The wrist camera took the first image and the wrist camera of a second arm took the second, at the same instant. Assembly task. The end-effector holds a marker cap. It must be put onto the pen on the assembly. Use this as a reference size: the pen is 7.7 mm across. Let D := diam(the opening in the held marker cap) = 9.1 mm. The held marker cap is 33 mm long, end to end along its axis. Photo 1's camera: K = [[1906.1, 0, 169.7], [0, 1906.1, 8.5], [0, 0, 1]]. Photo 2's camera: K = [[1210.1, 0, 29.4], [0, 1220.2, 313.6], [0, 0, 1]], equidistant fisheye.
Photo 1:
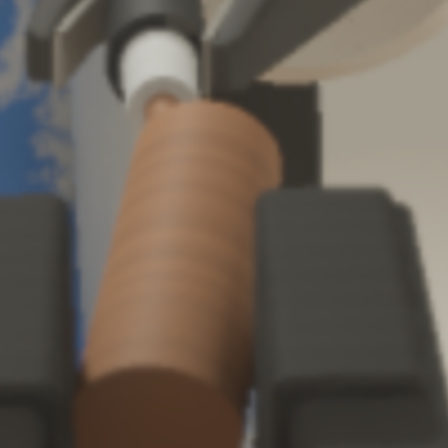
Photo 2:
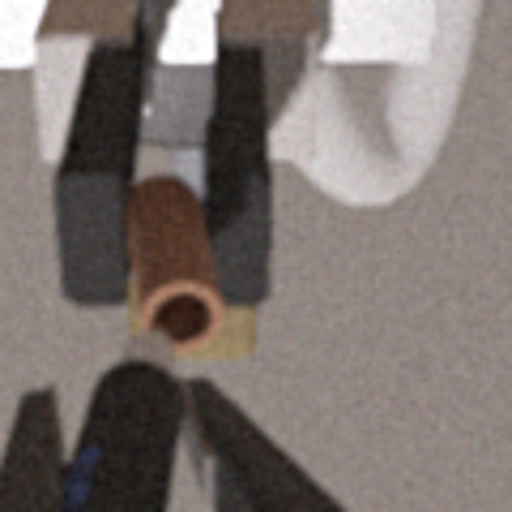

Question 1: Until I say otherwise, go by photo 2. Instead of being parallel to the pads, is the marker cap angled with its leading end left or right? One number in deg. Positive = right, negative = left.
8

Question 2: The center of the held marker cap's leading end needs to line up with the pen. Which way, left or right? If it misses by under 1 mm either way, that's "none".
left

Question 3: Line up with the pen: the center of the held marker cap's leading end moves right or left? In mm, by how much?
4 mm left

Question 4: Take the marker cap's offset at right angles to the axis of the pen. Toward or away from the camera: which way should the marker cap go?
Toward the camera

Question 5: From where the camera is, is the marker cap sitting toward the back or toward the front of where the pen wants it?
back

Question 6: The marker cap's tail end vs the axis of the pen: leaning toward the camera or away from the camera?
toward
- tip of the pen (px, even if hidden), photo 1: (166, 144)
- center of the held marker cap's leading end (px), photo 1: (207, 161)
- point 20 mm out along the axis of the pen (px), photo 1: (173, 225)
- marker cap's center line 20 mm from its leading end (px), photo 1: (178, 312)
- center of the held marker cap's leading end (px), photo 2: (182, 318)
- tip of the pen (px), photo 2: (154, 329)
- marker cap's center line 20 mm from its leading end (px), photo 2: (169, 247)
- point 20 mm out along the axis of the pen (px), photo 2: (165, 285)
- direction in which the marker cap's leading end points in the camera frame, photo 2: [0.00, 0.56, -0.83]
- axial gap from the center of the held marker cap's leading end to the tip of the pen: 10 mm
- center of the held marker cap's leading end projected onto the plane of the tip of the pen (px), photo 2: (178, 343)
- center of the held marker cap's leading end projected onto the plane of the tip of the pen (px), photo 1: (201, 123)
